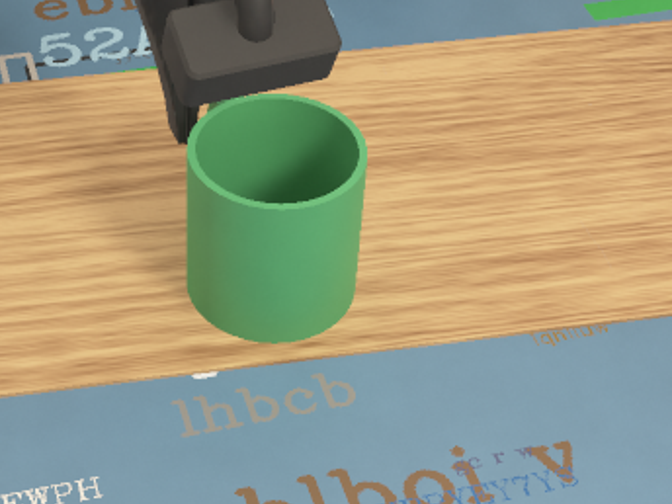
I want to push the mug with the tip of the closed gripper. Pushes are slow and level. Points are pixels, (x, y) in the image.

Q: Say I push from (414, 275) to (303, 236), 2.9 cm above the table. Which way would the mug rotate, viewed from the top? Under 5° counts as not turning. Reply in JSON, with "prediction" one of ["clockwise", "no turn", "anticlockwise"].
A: {"prediction": "no turn"}
